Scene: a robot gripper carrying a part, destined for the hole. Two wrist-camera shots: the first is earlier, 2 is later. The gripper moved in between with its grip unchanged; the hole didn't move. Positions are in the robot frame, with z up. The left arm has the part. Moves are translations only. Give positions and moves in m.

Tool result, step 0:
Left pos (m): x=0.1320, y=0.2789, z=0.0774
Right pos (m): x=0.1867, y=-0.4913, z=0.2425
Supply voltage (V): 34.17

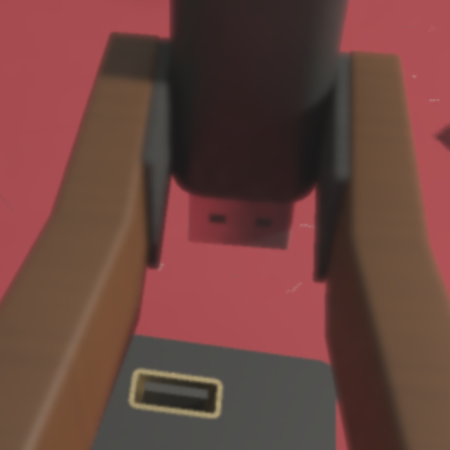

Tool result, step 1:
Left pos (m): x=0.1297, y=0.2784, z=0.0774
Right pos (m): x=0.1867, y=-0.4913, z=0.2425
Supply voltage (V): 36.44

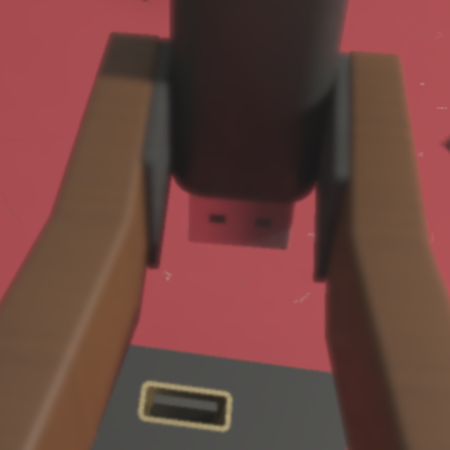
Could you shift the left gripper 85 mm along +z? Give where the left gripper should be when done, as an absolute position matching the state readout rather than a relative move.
x=0.1297, y=0.2784, z=0.1624
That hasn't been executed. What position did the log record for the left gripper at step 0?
x=0.1320, y=0.2789, z=0.0774
